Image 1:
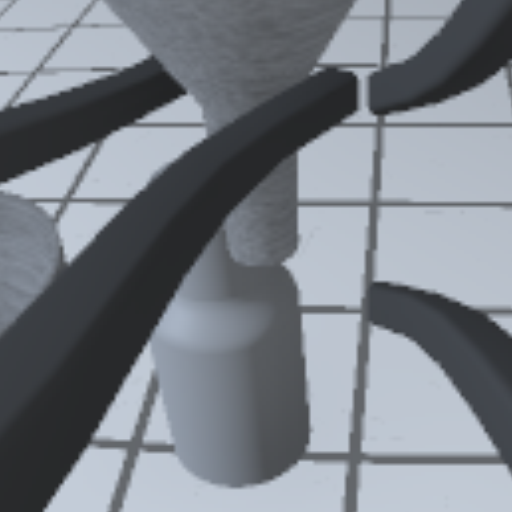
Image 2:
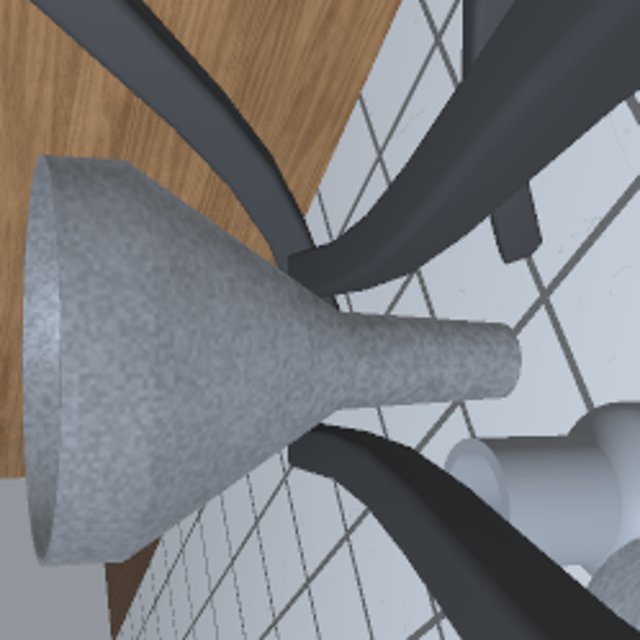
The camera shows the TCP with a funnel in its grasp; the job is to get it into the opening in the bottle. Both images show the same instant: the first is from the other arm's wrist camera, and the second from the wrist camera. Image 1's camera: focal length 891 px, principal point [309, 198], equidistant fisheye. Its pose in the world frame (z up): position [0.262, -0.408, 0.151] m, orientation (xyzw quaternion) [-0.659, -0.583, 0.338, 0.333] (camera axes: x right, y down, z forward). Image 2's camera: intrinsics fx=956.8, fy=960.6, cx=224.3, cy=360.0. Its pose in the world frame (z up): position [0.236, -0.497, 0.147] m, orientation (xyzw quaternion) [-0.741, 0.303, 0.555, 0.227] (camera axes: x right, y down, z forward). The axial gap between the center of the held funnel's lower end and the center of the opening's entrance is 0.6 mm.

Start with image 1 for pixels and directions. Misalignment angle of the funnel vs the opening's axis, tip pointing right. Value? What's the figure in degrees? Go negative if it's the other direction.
0.0
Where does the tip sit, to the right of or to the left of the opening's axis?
right
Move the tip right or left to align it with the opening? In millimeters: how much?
left, 8.9 mm
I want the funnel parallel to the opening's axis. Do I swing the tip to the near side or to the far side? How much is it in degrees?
0.0 deg
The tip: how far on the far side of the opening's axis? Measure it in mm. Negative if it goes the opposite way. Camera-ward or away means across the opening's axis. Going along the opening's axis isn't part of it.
-22.3
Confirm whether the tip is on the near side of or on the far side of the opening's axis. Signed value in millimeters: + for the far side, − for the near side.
-22.3
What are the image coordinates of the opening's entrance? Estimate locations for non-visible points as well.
[202, 181]
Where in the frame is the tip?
[263, 245]
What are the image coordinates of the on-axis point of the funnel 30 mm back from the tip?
[246, 74]
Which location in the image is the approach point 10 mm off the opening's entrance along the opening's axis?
[196, 133]
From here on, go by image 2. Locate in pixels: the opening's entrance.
[472, 504]
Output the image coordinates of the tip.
[499, 360]
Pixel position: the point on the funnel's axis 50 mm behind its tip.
[170, 360]
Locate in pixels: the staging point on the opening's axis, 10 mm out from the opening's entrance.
[415, 506]
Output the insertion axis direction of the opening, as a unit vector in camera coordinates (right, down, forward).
[0.96, 0.00, 0.28]
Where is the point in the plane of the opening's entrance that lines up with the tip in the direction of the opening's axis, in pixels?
[503, 360]
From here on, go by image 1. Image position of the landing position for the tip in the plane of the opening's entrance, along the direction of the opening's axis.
[264, 248]
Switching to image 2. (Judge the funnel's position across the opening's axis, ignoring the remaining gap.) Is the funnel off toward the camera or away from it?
toward
